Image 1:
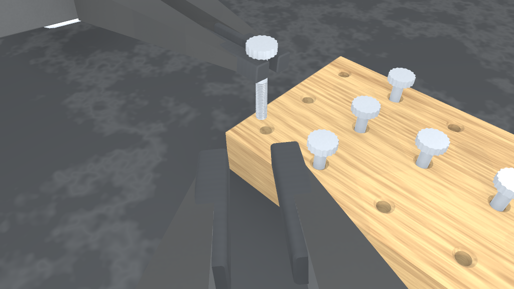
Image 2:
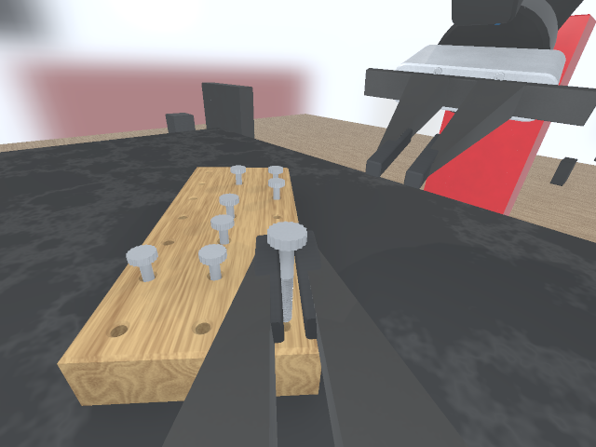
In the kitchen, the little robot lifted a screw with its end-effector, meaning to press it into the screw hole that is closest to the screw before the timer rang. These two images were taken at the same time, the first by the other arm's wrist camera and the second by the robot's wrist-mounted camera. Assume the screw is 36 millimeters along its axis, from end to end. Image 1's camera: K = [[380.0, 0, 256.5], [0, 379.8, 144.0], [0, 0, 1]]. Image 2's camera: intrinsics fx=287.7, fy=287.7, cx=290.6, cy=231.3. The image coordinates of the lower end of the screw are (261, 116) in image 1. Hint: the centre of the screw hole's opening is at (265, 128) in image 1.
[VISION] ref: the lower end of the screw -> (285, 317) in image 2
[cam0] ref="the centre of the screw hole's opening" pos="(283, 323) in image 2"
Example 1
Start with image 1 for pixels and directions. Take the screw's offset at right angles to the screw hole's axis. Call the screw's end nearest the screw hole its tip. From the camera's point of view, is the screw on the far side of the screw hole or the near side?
The far side
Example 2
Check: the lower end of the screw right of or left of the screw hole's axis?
left
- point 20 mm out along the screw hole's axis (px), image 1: (266, 92)
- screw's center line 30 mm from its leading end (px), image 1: (261, 56)
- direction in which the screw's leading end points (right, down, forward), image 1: [0.01, 0.71, 0.71]
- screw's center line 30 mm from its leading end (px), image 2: (286, 247)
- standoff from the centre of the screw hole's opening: 6 mm
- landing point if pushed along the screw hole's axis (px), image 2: (284, 328)
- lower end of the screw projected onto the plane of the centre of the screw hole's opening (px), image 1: (261, 126)
